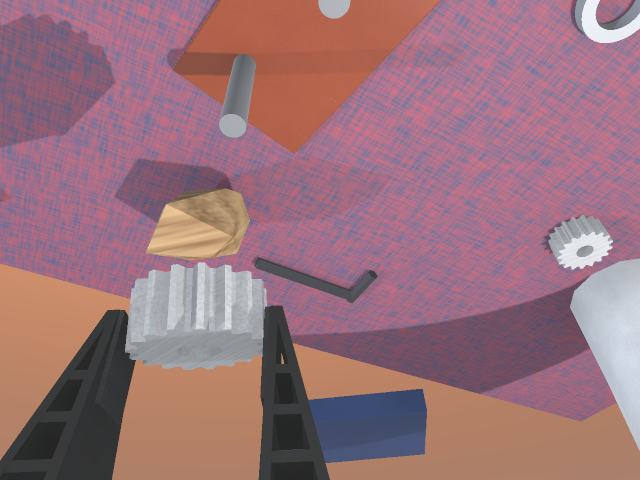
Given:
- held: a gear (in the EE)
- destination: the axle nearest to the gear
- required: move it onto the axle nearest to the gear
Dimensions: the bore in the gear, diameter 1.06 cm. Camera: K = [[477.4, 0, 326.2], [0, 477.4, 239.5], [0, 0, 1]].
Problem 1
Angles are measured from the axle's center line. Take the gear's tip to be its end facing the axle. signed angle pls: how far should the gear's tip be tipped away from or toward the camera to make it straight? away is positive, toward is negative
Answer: +15°

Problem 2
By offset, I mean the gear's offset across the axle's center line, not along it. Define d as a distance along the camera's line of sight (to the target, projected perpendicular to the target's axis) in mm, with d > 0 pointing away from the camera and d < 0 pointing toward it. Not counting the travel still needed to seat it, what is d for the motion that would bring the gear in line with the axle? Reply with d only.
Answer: -1

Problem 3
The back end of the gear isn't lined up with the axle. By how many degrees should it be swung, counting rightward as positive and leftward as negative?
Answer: -8°
